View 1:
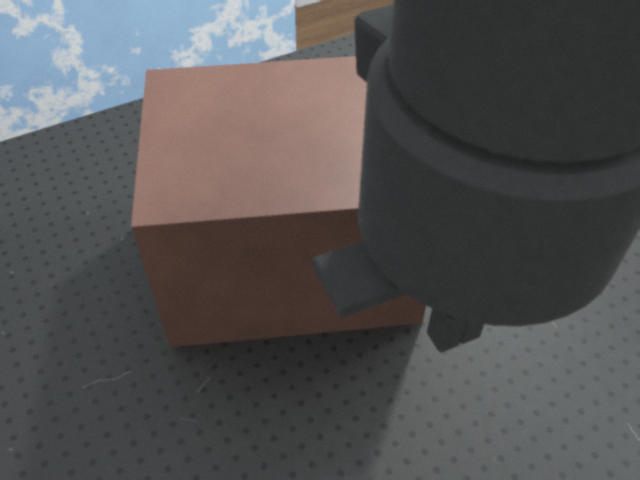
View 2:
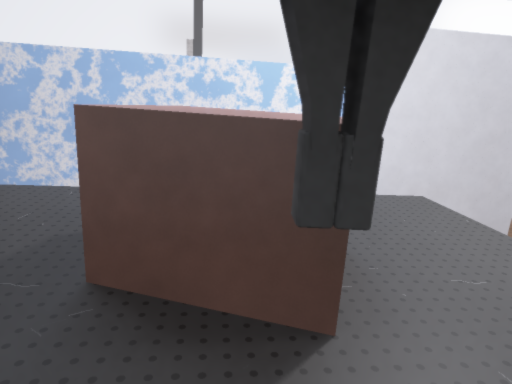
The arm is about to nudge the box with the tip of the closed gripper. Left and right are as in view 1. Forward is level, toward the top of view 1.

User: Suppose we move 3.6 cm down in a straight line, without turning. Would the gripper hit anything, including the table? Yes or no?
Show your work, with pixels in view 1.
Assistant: Path of the gripper's tip: (453, 334) to (440, 377)
Height above the table: 7.2 cm to 3.6 cm
Nothing is in the way.
Answer: No
